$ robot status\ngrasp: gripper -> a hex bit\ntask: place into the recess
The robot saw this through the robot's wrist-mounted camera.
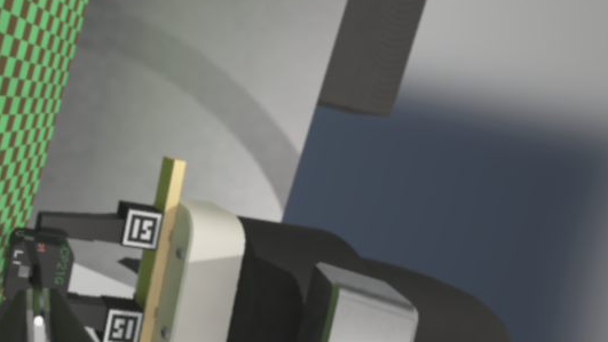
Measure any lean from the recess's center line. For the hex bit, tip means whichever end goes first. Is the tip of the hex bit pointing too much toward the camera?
No
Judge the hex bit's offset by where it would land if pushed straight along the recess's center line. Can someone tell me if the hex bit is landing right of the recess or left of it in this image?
It's landing right of it.
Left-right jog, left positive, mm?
2.4 mm
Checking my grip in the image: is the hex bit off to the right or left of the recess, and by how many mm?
Right, 2.4 mm
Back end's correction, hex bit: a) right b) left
a
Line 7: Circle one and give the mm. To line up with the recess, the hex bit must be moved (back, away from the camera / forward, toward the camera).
Back, away from the camera, 4.6 mm
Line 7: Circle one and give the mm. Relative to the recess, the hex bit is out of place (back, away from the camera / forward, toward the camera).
Forward, toward the camera, 4.6 mm
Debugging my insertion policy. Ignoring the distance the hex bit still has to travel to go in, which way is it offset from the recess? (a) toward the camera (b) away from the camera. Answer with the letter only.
a
